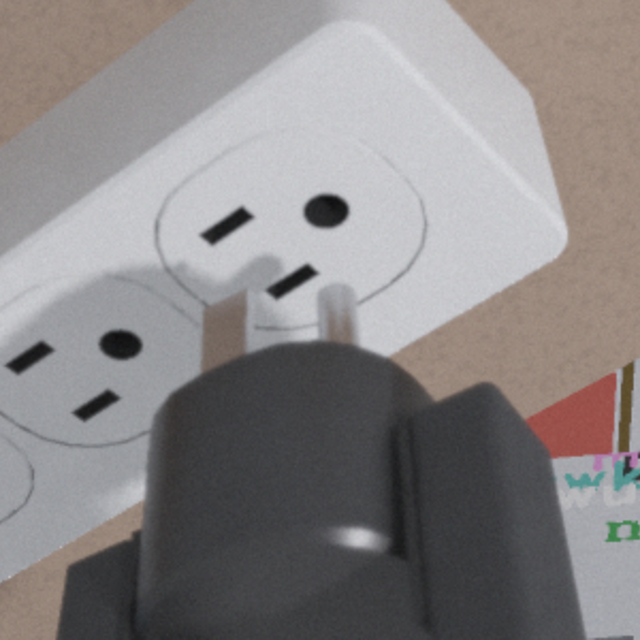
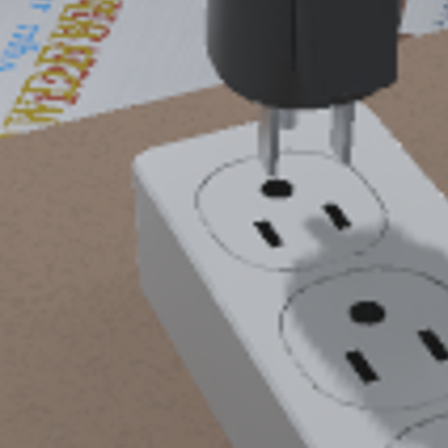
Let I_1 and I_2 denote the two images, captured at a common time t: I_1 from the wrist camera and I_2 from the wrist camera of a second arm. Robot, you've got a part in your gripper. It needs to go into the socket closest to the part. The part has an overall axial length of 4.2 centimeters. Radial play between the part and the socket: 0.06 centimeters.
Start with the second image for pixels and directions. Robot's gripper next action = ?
Twist the part 6.7 deg counterclockwise, as seen from its rear end. Then slide it straight in.
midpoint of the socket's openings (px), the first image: (290, 234)
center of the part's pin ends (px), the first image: (294, 313)
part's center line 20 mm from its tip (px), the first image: (298, 449)
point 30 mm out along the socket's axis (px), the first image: (295, 415)
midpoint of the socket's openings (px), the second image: (290, 208)
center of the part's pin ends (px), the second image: (294, 144)
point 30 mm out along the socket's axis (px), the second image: (293, 66)
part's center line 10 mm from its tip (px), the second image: (297, 96)
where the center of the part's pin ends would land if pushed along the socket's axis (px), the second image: (293, 207)
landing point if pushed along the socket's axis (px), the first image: (292, 236)
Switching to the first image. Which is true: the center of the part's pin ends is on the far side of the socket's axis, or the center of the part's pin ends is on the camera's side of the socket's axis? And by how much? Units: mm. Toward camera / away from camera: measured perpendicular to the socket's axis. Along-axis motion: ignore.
0 mm
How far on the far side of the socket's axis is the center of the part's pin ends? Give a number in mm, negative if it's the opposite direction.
0
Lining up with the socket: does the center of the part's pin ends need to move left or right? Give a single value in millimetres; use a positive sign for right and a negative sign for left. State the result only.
0
